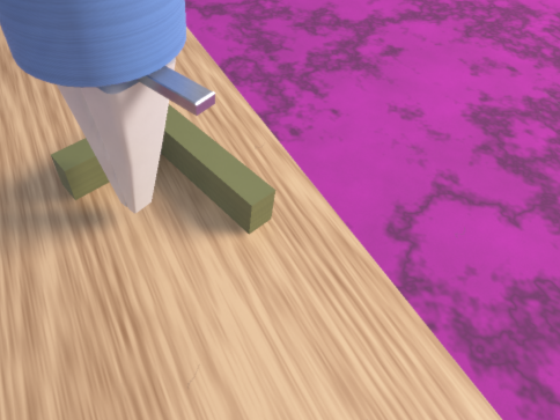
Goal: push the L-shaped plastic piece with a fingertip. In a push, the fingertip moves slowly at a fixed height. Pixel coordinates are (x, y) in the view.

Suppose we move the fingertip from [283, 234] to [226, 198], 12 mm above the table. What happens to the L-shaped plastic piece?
It slides along with almost no turn.
